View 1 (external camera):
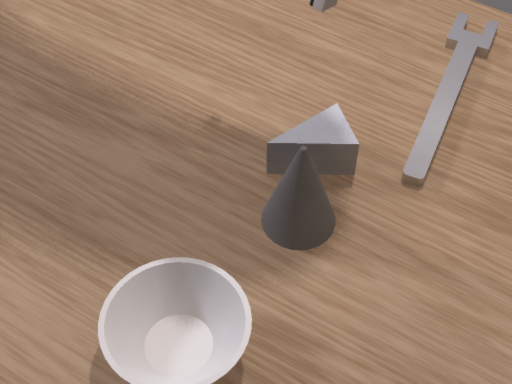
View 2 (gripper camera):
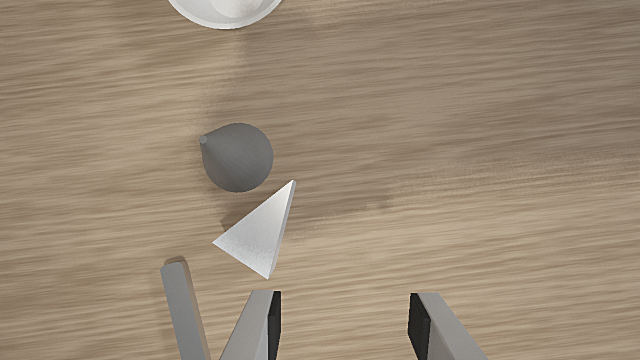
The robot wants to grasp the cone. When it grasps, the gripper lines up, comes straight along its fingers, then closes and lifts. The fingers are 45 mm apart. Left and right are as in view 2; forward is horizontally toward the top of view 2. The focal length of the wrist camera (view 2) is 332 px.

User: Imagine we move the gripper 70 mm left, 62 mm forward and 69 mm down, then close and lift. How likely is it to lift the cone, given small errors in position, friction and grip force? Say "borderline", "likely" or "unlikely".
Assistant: borderline

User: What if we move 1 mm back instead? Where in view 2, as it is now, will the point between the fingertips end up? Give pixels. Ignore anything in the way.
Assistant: (344, 313)

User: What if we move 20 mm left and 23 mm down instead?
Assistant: (292, 293)

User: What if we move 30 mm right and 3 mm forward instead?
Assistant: (429, 302)

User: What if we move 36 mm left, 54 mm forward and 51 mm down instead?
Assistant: (267, 172)
